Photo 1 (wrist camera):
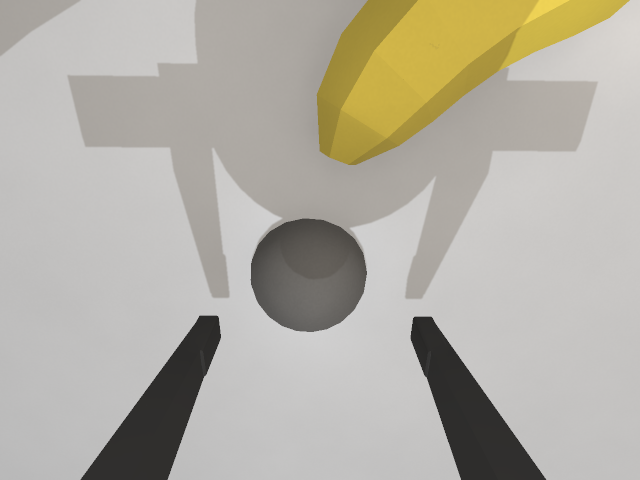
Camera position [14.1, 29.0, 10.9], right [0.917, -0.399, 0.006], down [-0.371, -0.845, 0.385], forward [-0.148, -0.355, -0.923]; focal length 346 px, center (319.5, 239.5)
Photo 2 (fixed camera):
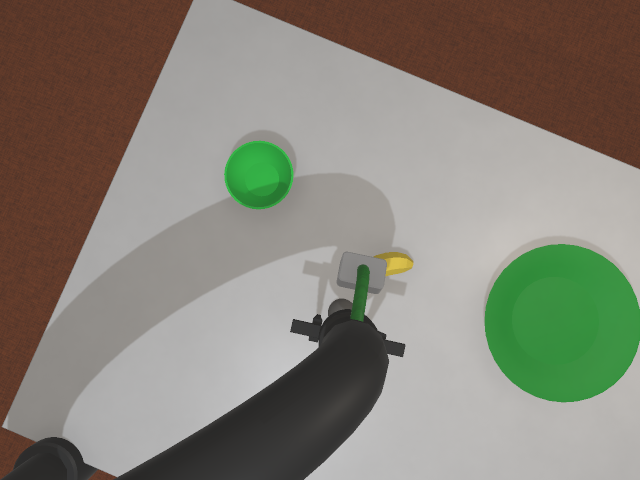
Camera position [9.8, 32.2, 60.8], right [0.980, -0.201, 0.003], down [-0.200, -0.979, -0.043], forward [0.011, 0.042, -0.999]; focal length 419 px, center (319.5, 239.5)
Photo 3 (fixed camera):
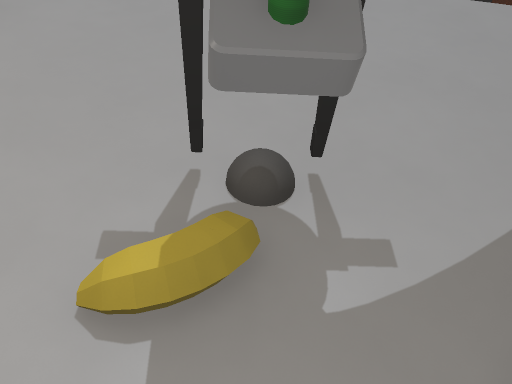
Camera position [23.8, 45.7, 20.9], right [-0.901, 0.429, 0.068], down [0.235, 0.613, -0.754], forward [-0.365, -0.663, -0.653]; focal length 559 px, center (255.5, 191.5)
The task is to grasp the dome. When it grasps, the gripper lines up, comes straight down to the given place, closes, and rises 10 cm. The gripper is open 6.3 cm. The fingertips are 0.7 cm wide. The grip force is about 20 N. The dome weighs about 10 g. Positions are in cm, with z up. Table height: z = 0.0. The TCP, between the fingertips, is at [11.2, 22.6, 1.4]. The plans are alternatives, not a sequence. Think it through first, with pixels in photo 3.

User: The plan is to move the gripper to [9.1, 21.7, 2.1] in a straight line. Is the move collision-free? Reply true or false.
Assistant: Path of the gripper's tip: [256, 150] to [283, 125]
Height above the table: 1.4 cm to 2.1 cm
Nothing is in the way.
Answer: true

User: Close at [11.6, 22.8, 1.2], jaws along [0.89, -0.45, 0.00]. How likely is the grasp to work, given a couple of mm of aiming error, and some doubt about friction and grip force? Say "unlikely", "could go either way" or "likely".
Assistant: Open fingertips: [198, 153] and [306, 161]
Their height above the table: 1.2 cm
Way in: clear.
The fingers overlap it by 0.8 cm from their tips.
They meet a corner or a slope.
That's too steep for friction to hold.
Answer: unlikely

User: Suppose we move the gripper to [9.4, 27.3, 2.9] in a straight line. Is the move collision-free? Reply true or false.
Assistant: Path of the gripper's tip: [256, 150] to [329, 170]
Height above the table: 1.4 cm to 2.9 cm
Nothing is in the way.
Answer: true

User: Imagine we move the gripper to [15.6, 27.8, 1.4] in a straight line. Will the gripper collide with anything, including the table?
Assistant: Path of the gripper's tip: [256, 150] to [222, 227]
Height above the table: 1.4 cm to 1.4 cm
Nothing is in the way.
Answer: No.
